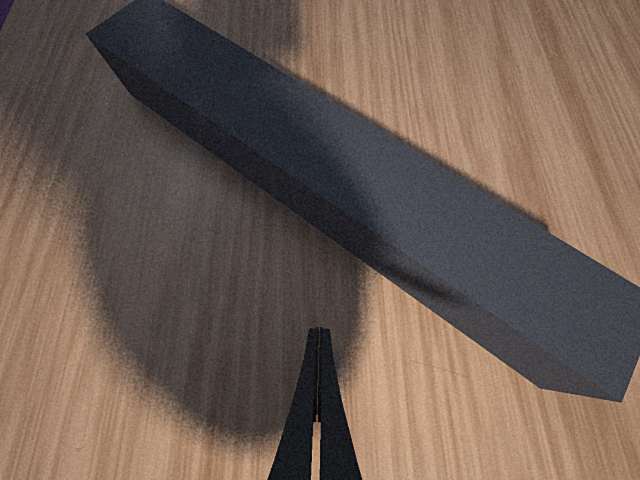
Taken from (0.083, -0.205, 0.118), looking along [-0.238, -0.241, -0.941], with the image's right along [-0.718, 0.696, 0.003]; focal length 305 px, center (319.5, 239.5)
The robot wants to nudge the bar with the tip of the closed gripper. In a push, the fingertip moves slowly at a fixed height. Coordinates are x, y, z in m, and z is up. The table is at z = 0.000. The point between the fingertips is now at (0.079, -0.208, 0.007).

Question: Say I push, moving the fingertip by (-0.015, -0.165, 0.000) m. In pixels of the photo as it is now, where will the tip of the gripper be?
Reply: (107, 59)

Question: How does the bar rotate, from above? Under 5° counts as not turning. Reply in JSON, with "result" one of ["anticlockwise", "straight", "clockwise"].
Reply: {"result": "straight"}
